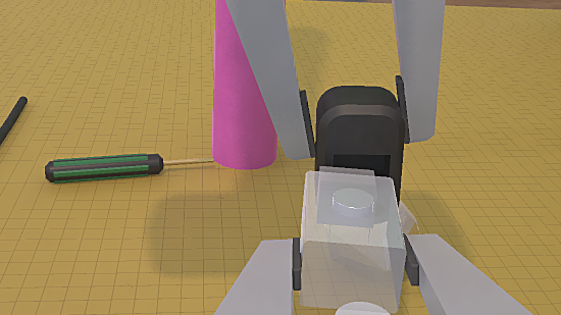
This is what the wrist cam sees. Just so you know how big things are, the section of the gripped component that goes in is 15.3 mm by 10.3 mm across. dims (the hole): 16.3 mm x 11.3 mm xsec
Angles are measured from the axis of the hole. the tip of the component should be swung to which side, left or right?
left
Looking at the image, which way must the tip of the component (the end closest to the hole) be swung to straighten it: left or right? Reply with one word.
left
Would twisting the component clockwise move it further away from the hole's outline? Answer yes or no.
Yes
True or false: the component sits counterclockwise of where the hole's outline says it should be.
False.
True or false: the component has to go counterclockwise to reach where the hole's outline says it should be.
True.
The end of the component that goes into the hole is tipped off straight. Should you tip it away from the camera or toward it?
toward
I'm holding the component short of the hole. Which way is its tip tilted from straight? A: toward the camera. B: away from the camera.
B
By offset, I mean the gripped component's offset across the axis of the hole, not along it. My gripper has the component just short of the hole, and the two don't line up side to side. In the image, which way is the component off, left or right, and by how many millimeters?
Left, 5.1 mm
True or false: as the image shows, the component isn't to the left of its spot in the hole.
False
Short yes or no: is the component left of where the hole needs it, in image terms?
Yes
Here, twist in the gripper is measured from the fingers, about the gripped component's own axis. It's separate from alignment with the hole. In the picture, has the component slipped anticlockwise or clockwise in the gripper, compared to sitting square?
clockwise
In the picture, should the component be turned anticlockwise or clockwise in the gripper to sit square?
anticlockwise
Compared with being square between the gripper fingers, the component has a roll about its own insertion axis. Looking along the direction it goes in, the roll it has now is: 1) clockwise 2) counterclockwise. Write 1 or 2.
1
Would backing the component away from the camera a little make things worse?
Yes
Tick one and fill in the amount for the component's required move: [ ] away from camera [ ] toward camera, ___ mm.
Toward camera, 0.9 mm
